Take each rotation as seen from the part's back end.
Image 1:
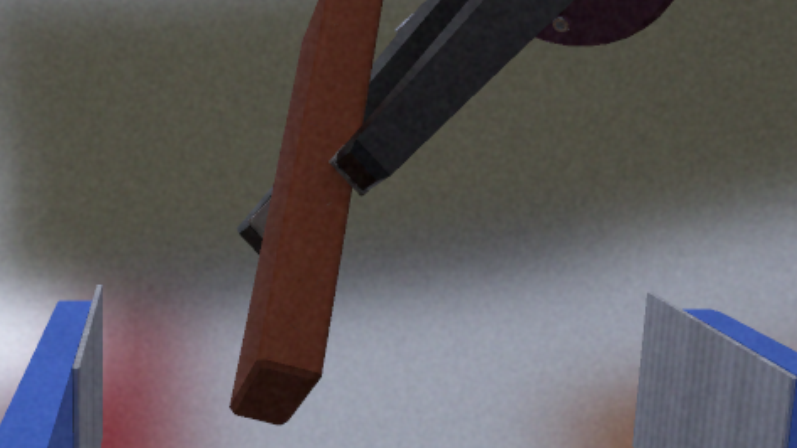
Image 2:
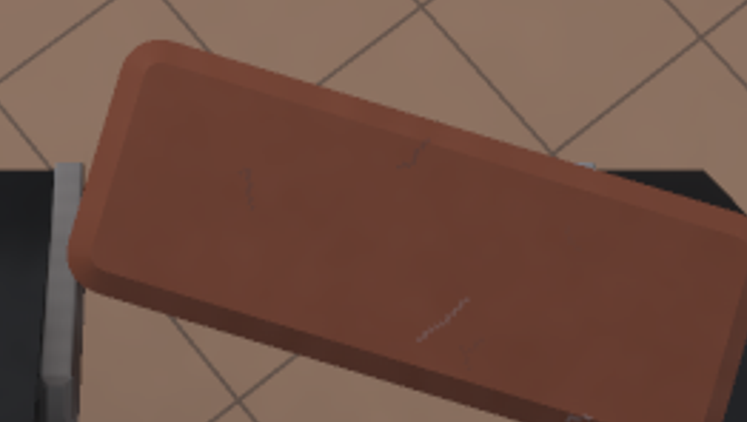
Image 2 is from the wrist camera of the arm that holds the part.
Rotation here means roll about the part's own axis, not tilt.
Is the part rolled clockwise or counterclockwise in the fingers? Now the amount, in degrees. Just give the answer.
17° clockwise
